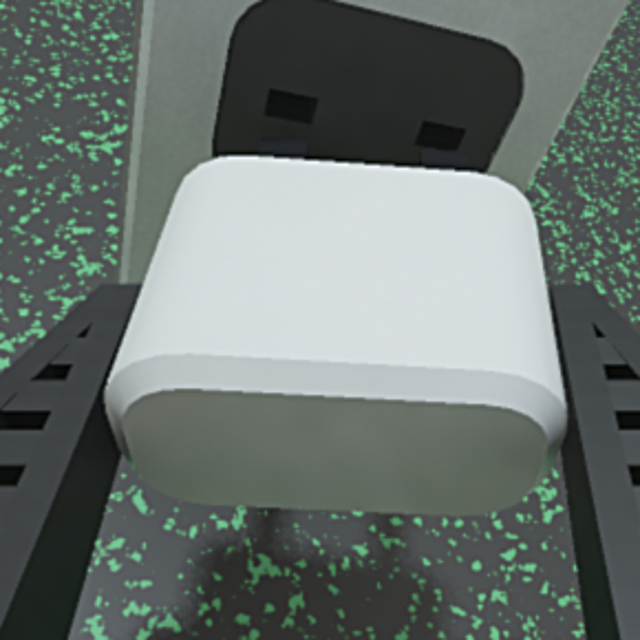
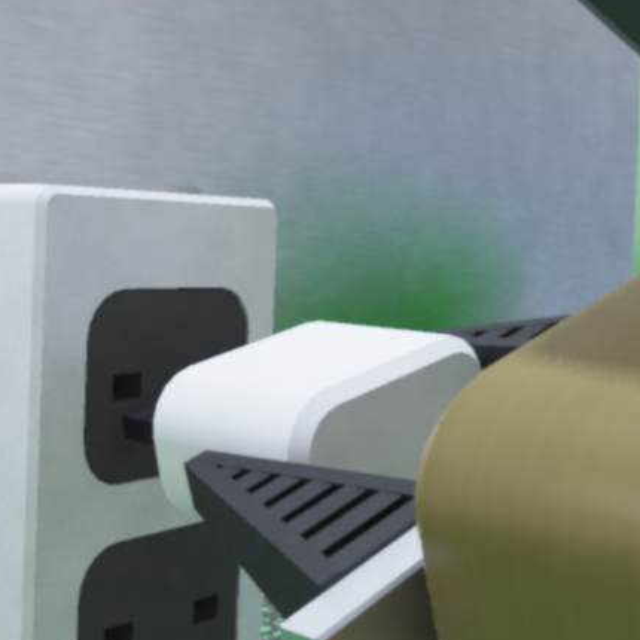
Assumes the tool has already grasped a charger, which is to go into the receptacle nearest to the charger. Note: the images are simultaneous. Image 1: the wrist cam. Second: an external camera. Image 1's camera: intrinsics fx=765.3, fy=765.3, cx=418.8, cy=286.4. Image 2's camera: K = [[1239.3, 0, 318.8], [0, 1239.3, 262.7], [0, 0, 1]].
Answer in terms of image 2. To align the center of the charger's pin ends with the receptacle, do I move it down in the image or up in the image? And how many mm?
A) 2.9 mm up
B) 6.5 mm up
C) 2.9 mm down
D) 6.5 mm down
A
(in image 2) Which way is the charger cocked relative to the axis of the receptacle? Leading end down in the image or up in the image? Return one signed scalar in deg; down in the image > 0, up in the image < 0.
-1
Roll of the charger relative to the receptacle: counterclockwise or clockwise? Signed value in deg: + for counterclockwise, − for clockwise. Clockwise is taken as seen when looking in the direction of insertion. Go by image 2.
+14
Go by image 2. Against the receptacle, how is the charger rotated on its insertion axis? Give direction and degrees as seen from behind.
Anticlockwise 14°
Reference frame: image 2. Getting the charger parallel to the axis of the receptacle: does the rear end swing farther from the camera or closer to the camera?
Farther
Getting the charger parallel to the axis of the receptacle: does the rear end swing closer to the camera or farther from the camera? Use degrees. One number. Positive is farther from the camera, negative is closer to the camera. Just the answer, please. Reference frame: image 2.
+8
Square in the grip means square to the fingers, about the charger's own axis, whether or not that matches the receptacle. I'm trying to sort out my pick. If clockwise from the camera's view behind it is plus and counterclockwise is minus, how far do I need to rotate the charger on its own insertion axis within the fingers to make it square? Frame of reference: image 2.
-5°
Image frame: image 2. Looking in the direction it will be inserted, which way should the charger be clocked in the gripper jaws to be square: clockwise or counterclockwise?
Counterclockwise
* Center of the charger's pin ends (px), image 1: (364, 154)
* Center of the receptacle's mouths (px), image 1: (367, 122)
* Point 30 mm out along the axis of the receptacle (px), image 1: (391, 274)
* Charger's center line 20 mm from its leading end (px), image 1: (356, 249)
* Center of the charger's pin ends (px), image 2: (187, 400)
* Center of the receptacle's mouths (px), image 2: (172, 381)
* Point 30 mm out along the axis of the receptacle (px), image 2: (309, 400)
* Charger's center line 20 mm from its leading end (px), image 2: (265, 415)
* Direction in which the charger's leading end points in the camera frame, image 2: [-0.71, -0.04, 0.70]
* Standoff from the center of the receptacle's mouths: 3.6 mm
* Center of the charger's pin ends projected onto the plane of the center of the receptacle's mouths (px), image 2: (171, 398)
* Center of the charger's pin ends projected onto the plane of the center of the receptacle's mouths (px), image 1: (362, 139)
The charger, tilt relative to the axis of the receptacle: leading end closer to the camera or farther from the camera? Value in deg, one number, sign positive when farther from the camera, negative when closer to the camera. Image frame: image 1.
+3
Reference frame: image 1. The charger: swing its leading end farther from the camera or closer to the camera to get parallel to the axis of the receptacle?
Closer
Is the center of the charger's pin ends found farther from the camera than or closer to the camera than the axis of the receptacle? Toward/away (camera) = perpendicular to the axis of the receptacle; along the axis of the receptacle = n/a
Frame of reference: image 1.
Farther
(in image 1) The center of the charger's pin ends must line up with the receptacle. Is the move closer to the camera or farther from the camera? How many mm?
2.7 mm closer
